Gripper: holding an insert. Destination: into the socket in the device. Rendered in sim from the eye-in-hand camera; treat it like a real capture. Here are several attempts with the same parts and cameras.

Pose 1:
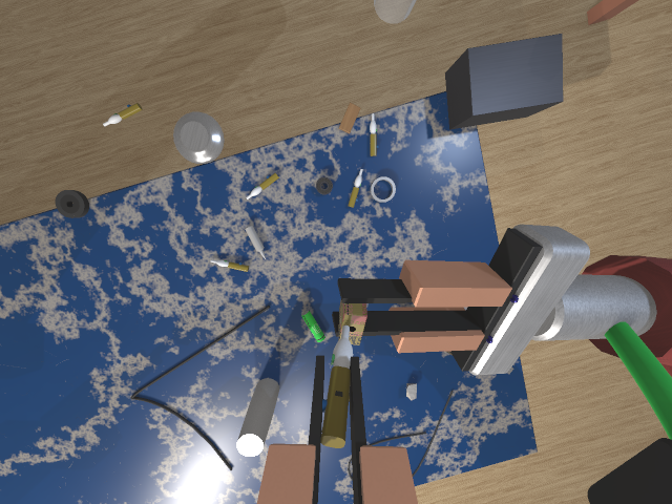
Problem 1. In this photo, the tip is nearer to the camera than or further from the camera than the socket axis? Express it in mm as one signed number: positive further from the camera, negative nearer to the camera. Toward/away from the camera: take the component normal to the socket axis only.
-1.3
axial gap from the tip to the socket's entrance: 0.3 mm

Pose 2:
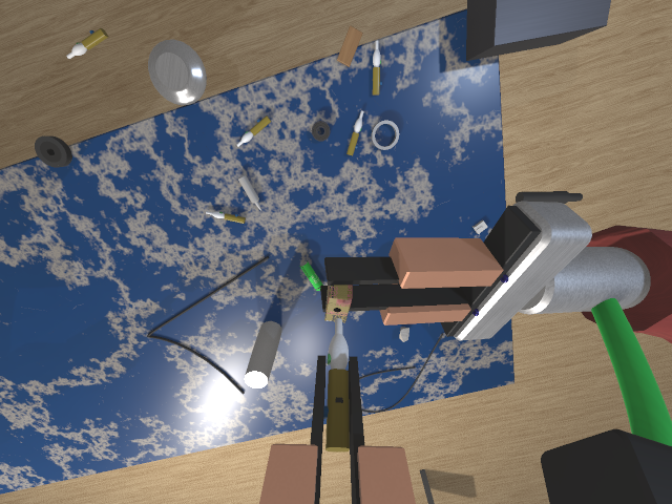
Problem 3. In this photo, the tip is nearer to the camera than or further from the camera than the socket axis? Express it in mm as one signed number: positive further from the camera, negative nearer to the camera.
-1.5
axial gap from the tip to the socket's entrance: 7.1 mm

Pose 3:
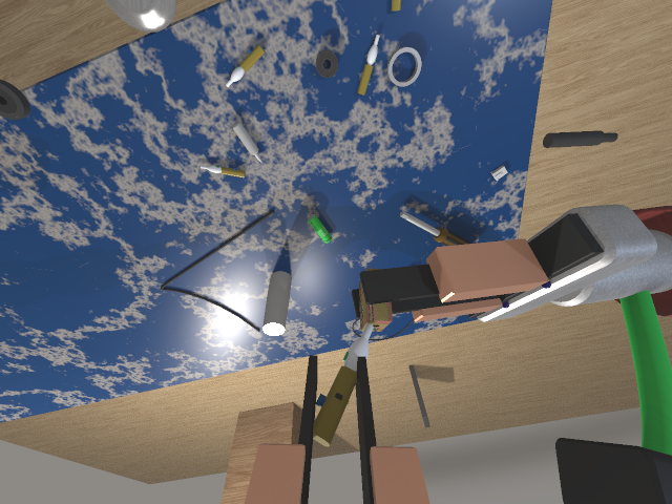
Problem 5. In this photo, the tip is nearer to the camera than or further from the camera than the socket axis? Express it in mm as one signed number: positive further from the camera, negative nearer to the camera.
-5.2
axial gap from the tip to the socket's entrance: 1.4 mm

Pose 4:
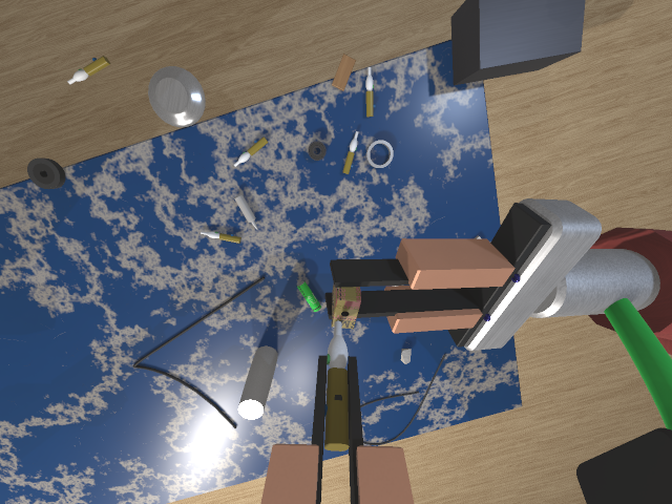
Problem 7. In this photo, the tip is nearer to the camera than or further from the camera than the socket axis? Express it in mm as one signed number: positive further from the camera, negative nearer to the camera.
7.1
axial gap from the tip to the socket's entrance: 0.1 mm

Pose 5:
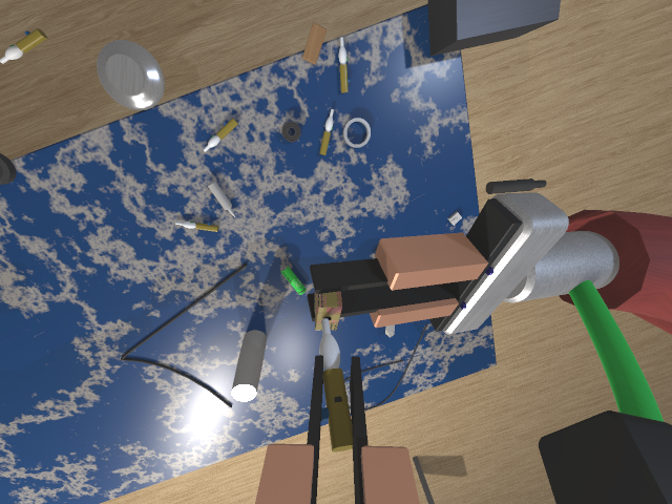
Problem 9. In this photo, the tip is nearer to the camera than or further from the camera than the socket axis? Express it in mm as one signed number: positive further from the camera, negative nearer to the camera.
-0.2
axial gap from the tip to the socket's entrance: 1.1 mm

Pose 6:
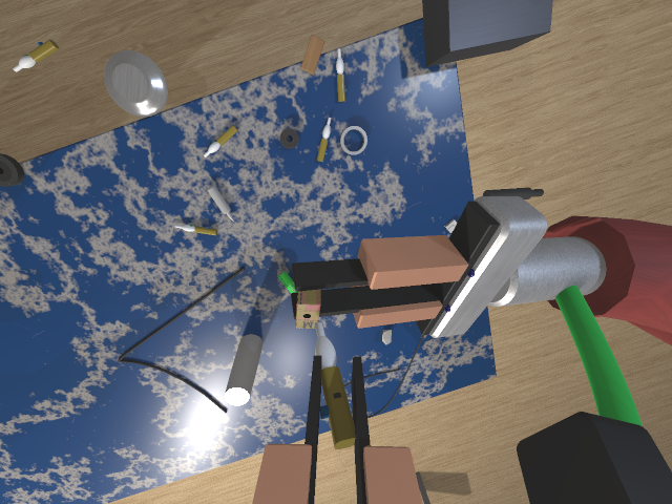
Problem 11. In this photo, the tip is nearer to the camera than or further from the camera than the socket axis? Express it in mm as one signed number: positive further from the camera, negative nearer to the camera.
1.9
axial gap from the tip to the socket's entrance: 3.9 mm

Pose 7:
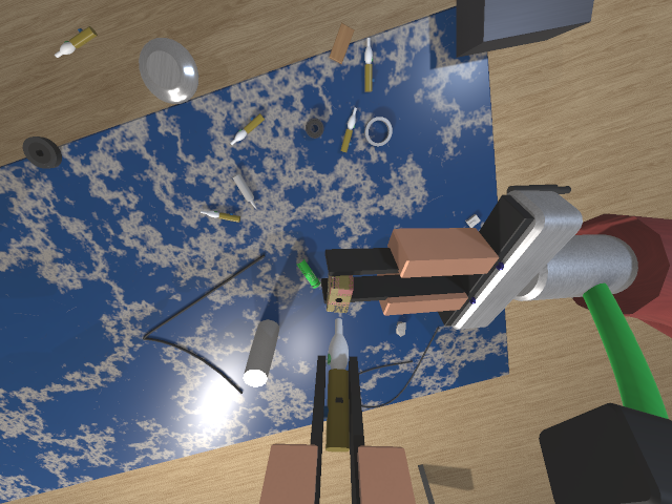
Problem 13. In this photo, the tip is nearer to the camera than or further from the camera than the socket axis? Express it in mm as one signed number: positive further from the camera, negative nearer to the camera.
0.0
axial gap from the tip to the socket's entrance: 12.3 mm

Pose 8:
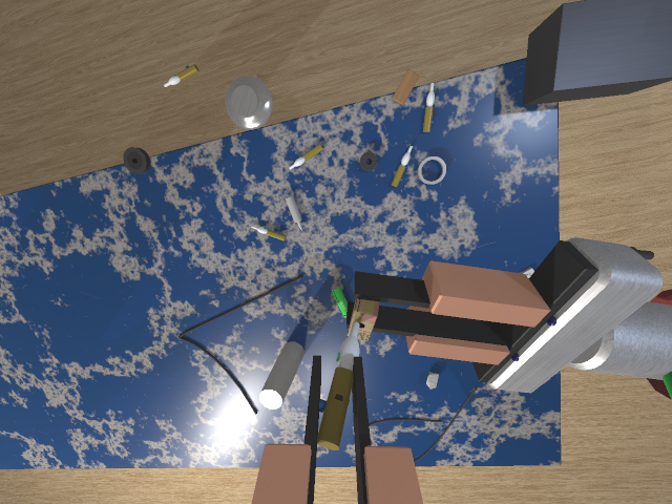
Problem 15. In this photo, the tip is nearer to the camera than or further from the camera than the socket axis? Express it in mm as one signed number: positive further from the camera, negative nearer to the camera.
-0.6
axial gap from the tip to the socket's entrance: 0.2 mm
